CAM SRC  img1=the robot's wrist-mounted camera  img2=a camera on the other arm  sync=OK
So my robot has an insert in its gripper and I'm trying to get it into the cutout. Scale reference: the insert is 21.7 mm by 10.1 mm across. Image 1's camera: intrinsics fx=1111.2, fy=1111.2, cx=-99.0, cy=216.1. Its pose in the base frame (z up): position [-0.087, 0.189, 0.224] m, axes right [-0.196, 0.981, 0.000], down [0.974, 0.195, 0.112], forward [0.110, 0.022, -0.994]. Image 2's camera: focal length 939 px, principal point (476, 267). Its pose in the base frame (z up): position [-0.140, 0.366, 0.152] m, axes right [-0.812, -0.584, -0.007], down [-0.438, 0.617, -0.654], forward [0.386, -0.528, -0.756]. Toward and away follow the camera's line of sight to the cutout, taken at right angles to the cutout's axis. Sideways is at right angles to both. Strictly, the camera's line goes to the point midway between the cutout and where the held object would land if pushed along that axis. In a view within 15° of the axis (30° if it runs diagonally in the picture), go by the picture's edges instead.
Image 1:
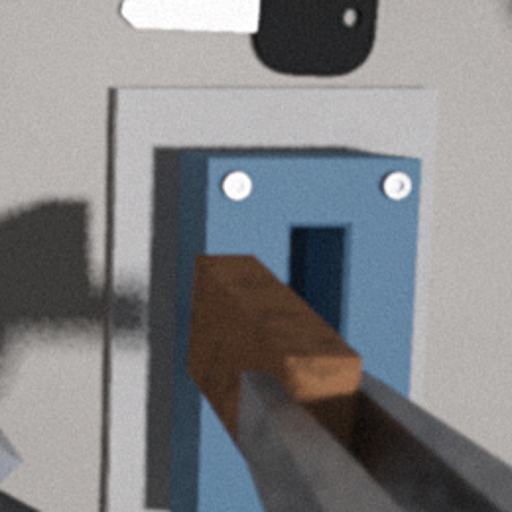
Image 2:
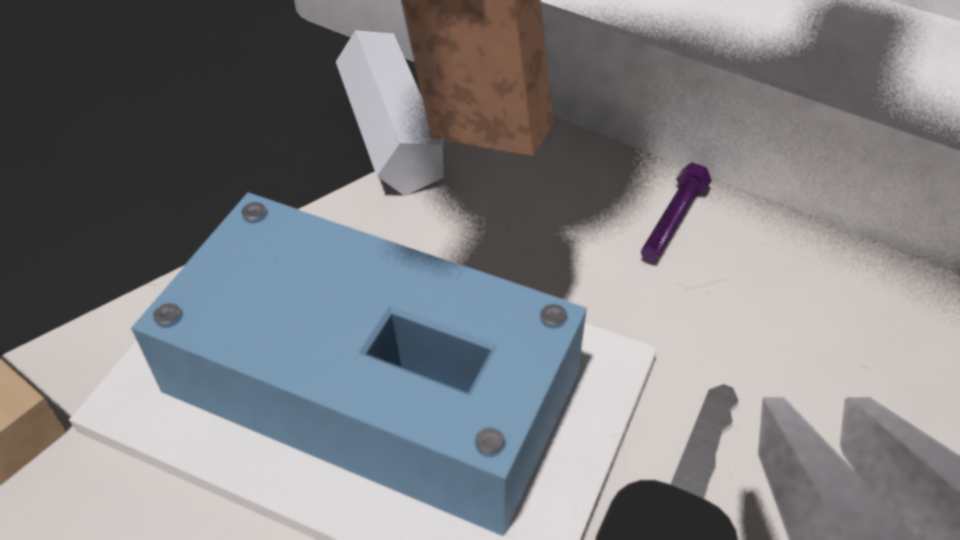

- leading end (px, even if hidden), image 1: (217, 310)
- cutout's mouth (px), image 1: (317, 282)
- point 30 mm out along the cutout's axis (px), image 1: (378, 311)
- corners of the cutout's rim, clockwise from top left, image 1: (291, 227), (347, 227), (342, 337), (287, 337)
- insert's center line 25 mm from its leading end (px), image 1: (261, 364)
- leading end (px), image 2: (492, 135)
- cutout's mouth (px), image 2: (428, 349)
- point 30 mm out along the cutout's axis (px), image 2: (420, 250)
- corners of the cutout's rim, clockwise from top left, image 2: (391, 310), (491, 346), (468, 390), (364, 351)
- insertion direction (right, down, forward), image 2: [0.01, 0.65, 0.76]
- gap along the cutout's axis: 33 mm
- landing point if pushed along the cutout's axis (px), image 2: (491, 249)
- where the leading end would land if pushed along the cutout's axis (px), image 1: (172, 279)

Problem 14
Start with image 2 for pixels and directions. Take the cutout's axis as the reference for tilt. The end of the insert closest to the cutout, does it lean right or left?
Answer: It leans right.

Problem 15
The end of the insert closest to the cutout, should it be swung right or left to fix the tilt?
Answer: It should be swung left.

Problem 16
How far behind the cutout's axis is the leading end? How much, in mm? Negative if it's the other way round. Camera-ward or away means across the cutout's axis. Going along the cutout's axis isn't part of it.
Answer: 27

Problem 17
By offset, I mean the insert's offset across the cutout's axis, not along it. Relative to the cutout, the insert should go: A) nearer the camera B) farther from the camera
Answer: A

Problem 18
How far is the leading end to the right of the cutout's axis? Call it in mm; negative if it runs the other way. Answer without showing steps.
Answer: 14

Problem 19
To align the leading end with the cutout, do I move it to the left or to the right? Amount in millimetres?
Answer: left, 14 mm

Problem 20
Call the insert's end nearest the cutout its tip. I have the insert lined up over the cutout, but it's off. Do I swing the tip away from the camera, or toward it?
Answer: Away from the camera.

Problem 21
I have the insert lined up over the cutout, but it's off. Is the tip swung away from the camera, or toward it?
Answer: Toward the camera.
